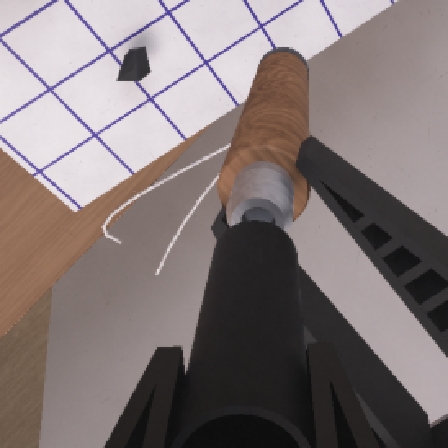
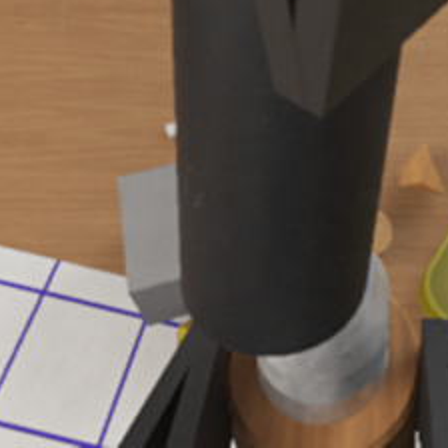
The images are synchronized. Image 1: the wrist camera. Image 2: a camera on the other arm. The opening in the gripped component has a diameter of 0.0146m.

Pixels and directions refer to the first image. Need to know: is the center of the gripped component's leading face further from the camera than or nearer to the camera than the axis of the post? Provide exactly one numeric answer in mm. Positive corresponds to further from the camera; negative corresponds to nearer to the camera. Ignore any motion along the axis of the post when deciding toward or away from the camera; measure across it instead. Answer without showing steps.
5.2
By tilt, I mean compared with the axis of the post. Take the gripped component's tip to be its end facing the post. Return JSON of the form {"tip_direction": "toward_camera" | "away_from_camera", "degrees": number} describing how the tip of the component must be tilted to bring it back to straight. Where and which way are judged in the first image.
{"tip_direction": "toward_camera", "degrees": 5}
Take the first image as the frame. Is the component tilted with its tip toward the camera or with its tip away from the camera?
It's tilted 5° with its tip away from the camera.
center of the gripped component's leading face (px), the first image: (255, 259)
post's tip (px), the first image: (258, 222)
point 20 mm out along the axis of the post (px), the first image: (247, 286)
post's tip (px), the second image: (319, 267)
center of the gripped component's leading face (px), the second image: (276, 269)
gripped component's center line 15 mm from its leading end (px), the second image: (283, 139)
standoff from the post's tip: 4.8 mm
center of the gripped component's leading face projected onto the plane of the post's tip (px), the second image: (279, 303)
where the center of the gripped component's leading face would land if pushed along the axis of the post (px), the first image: (257, 245)
